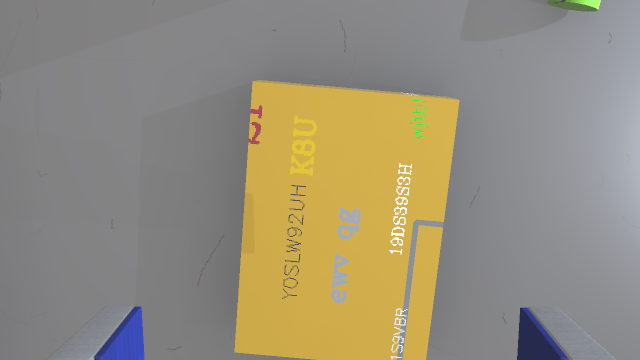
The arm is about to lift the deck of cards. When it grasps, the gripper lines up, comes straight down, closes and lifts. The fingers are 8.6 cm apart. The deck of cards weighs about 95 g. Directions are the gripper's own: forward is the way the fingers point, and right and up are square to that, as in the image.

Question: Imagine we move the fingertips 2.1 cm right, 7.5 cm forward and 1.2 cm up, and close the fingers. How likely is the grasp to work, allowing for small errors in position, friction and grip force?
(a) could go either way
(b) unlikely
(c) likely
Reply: b

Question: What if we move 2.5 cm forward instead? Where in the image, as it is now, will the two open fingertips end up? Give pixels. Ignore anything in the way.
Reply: (171, 304) and (489, 304)

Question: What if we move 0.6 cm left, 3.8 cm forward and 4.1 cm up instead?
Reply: (154, 148) and (462, 147)
